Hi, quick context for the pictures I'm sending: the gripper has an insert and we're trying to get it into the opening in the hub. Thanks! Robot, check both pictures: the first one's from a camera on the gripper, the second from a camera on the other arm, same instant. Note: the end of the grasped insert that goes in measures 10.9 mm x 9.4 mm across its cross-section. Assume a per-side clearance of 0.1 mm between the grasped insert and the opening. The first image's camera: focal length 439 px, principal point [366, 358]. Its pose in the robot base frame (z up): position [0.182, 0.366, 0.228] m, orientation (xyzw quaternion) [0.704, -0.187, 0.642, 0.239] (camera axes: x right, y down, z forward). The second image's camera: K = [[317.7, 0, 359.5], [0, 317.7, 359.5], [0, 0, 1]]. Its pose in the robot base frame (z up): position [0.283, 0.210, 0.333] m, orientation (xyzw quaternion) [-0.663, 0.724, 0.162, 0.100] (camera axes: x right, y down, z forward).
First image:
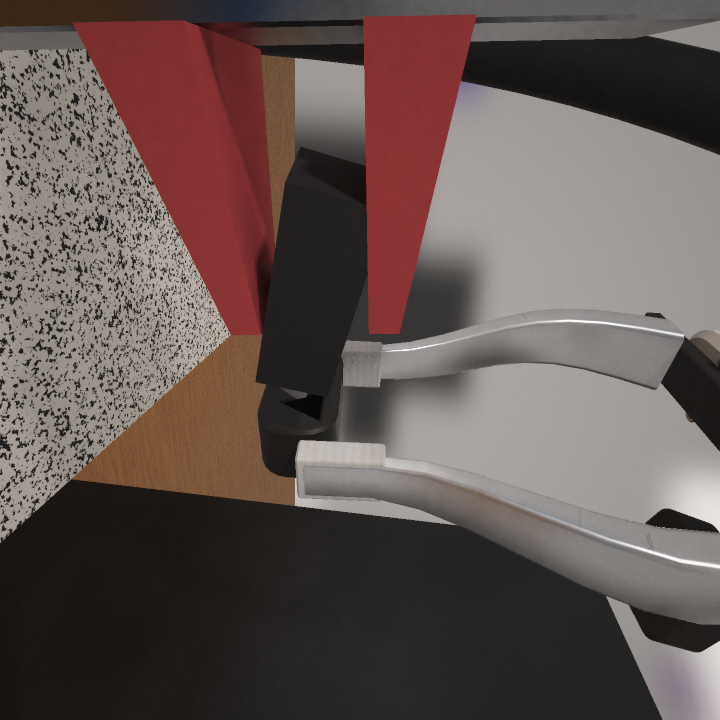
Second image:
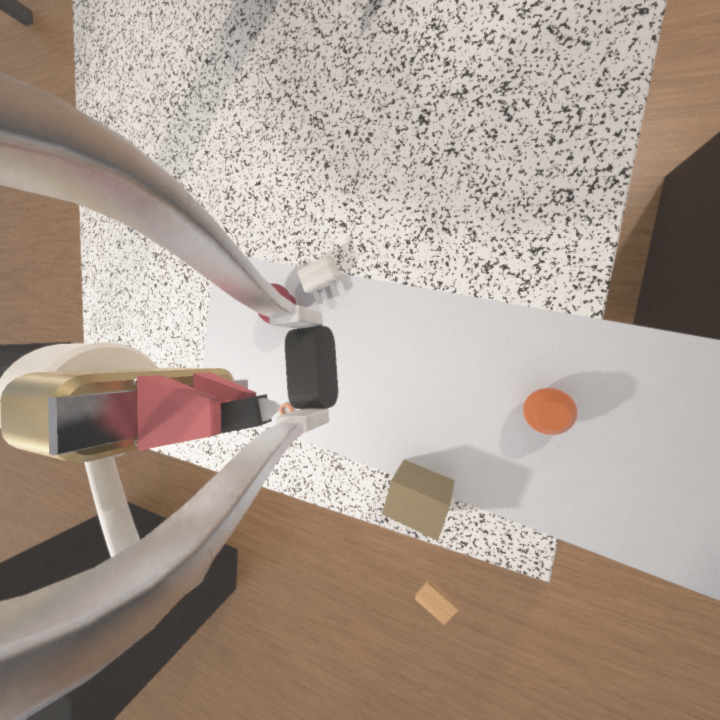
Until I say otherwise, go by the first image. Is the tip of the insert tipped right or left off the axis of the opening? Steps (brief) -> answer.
Tip at [291, 389]
30 mm back along its center line: [318, 276]
If it were straight, that would be at [284, 258]
The difference has a component of 33.1 px right
At about 5.76 px/mm, that's 33.1 / 5.76 = 5.7 mm
Its back end leans asin(5.7 / 30) = 11° that way, so its tip points left
So: Left
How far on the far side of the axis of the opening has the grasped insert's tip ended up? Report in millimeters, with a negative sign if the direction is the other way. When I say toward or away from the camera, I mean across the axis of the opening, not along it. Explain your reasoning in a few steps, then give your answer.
The first image: tip at [291, 389], opening at [308, 402]
The second image: tip at [278, 406], opening at [295, 386]
Let g be the gap along the axis, d the offset away from the first image's camera, and s the offset to the right in the first image
s ≈ -3.8 mm
In the first image it looks 3.1 mm out along the axis: 0.75 g + 0.66 d + 0.01 s = 3.1
In the second image it looks 9.4 mm across the axis (down is positive): -0.99 d - 0.1 s = 9.4
Solving: g = 12.2 mm, d = -9.1 mm
So: -9.1
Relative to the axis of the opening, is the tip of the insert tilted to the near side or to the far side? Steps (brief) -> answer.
If it were straight, the insert would be seen about 51° from end-on
It's seen about 42° from end-on
Its back end leans 51 - 42 = 9° to the near side, so its tip points to the far side
So: Far side
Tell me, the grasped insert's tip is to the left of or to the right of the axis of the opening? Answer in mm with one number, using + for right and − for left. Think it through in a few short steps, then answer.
Tip at [291, 389], opening at [308, 402]
Gap along the axis ≈ 12.0 mm
Pushed straight in, it lands at [293, 429]
Its miss has a component of 15.7 px left
Scale that way ≈ 4.17 px/mm
Offset = 15.7 / 4.17 = 3.8 mm
So: -3.8
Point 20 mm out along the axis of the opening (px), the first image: [306, 335]
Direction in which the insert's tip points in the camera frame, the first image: [-0.27, 0.70, 0.67]
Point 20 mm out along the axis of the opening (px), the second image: [260, 387]
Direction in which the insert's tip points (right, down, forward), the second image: [0.97, -0.21, -0.14]
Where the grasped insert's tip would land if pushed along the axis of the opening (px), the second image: [299, 405]
